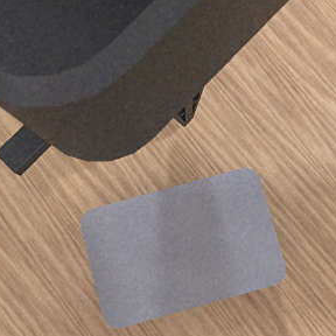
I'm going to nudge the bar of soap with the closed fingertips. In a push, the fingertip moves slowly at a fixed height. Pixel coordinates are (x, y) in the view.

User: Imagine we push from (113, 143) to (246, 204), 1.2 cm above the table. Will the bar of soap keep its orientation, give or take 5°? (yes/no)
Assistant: no
